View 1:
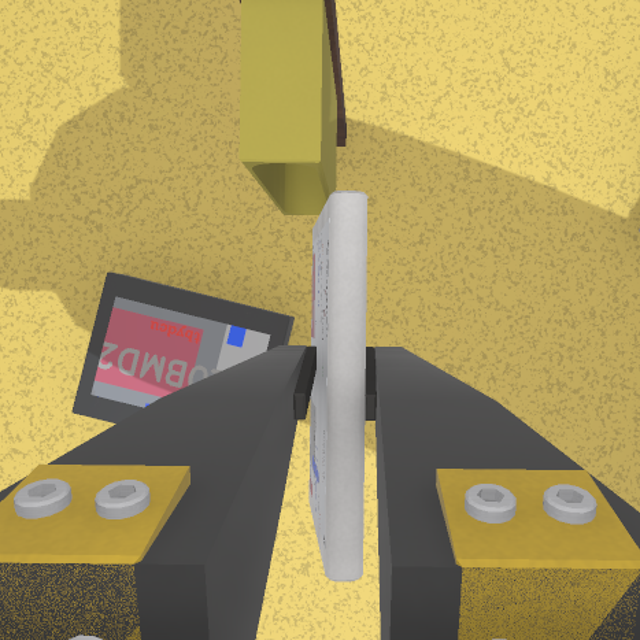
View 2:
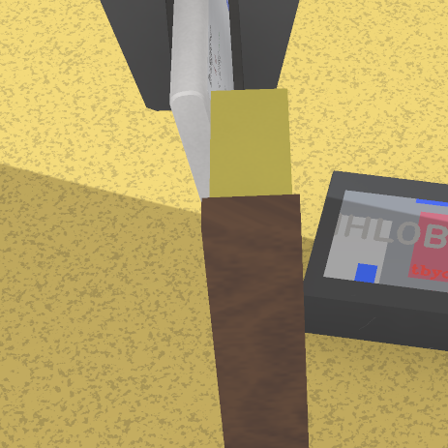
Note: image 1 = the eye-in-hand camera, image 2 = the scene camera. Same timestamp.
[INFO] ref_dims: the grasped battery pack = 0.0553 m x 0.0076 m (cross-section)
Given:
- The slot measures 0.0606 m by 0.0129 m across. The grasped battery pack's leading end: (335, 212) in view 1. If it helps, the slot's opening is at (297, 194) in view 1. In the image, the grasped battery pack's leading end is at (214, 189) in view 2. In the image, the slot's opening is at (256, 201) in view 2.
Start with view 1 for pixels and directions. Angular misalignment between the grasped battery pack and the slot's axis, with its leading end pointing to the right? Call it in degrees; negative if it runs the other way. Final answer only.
0
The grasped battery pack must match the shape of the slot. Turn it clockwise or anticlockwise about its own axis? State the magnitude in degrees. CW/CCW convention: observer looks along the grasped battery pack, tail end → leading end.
anticlockwise, 9°
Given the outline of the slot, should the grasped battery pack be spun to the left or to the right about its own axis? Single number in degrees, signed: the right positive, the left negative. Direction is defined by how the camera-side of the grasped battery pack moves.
-9
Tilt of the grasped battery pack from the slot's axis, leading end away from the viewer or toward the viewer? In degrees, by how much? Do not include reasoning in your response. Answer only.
0°
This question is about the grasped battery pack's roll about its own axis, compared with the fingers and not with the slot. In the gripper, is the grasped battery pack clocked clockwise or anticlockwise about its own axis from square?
clockwise
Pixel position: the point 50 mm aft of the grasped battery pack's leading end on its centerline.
(333, 423)
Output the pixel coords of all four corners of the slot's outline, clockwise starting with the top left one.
(247, 163), (314, 163), (331, 215), (286, 214)
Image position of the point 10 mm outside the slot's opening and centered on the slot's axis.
(297, 236)
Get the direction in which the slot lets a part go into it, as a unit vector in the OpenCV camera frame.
[0.01, -1.00, 0.01]
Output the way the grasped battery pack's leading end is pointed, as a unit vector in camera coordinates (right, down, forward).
[0.01, -1.00, 0.01]
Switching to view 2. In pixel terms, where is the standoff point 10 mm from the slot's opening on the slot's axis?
(256, 170)
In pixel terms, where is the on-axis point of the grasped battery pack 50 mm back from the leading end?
(215, 47)
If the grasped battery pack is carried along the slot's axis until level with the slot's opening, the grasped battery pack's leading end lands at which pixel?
(214, 203)
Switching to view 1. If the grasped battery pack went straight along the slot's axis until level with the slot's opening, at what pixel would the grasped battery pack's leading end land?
(336, 194)
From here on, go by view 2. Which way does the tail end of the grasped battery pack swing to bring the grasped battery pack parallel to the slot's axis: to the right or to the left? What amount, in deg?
0°
